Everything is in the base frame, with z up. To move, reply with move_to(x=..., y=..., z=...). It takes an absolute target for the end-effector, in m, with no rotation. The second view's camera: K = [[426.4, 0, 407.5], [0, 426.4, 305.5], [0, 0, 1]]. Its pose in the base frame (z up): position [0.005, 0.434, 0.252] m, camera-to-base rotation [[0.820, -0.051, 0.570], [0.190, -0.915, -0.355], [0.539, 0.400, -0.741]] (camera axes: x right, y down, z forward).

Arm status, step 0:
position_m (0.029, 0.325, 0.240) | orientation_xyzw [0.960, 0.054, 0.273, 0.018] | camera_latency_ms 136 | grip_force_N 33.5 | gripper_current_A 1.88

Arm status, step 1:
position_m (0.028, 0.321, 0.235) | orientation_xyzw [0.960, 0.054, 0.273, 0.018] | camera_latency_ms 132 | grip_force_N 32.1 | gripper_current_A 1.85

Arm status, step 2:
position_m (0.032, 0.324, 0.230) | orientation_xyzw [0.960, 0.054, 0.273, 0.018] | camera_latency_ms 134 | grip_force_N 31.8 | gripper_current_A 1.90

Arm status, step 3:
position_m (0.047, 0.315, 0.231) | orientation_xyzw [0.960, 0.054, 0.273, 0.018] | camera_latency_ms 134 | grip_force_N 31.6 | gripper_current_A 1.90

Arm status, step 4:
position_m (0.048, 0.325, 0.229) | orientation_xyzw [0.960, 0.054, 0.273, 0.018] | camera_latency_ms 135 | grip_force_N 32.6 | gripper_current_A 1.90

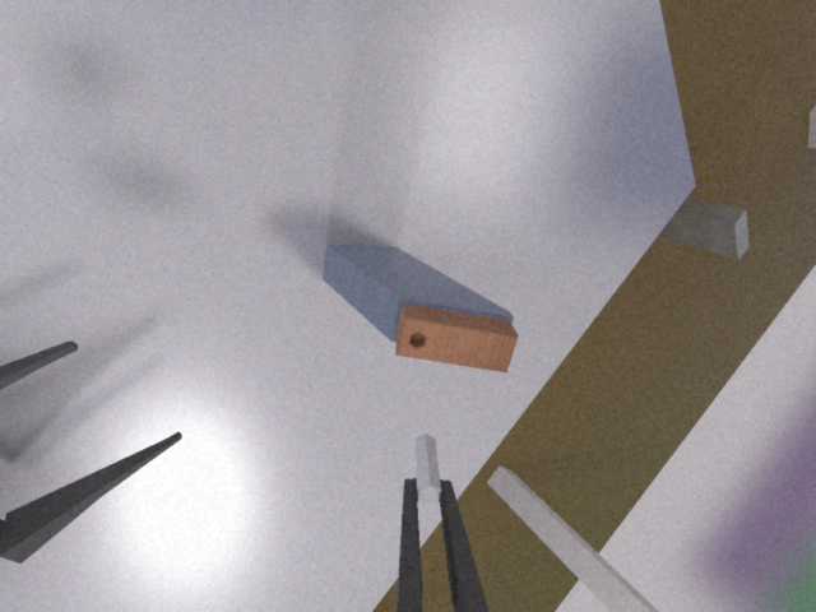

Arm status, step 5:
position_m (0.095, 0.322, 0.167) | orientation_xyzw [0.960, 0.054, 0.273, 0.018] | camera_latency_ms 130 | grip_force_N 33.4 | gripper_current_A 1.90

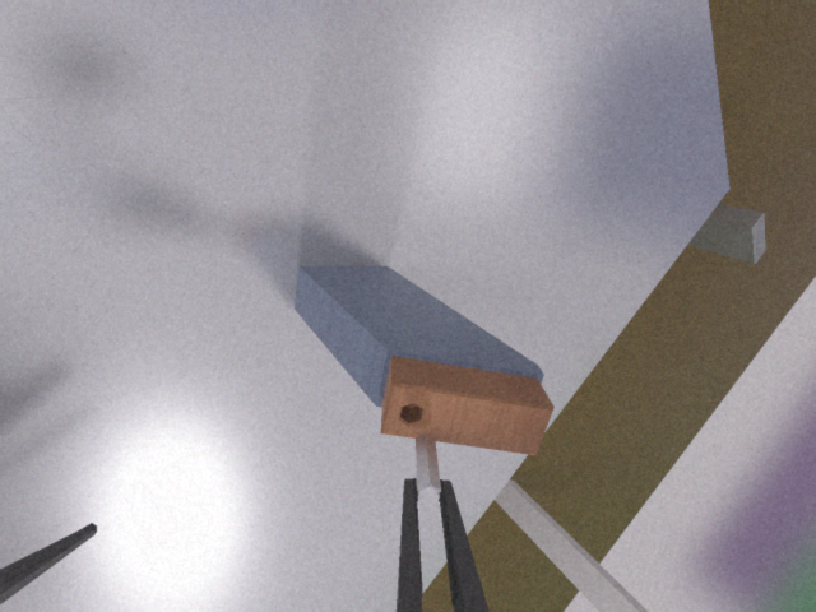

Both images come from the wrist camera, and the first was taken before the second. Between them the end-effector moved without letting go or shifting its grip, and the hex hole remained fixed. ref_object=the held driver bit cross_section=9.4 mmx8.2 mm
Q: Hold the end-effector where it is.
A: move_to(x=0.095, y=0.322, z=0.167)
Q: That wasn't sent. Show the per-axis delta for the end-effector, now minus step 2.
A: (0.063, -0.002, -0.063)
